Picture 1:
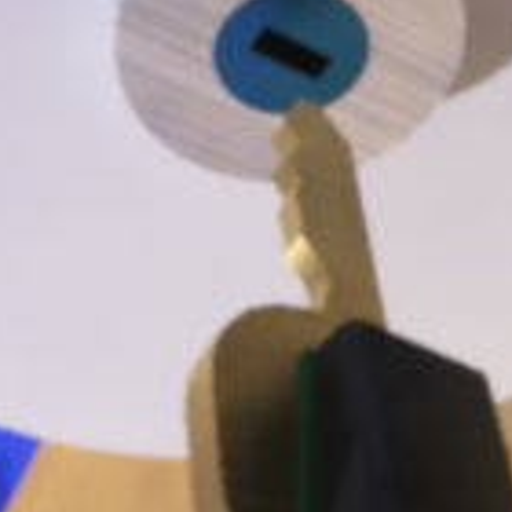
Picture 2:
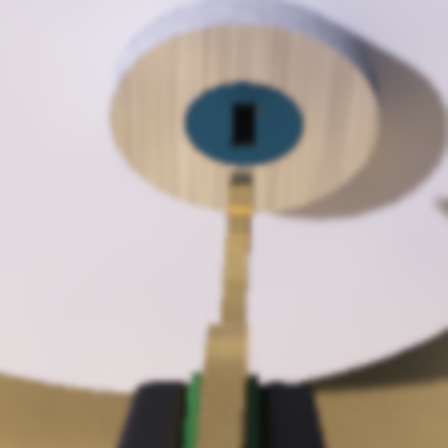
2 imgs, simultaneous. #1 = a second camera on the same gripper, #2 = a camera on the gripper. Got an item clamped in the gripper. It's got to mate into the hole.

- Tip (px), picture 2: (242, 177)
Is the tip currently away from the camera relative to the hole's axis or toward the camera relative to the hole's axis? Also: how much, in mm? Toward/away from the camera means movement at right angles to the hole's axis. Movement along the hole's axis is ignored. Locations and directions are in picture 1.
0.0 mm
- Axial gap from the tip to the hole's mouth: 6.8 mm
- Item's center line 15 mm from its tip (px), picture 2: (234, 307)
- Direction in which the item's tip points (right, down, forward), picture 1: [-0.14, -0.83, 0.55]
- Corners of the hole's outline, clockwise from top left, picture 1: (265, 24), (334, 58), (317, 81), (247, 48)
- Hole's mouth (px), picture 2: (244, 125)
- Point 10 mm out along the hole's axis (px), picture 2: (241, 202)
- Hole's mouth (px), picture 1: (291, 53)
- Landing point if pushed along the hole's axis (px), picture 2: (243, 125)
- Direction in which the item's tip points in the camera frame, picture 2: [0.03, -0.77, 0.64]
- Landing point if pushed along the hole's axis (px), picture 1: (292, 53)
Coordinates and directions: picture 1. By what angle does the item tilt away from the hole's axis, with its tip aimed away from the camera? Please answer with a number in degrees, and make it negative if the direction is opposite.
-2
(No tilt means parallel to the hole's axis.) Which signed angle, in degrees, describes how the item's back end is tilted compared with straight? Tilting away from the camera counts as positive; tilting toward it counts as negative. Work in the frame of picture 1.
+2°
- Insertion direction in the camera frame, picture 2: [0.00, -0.74, 0.67]
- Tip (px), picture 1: (301, 113)
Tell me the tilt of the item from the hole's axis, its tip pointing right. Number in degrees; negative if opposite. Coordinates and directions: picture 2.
1
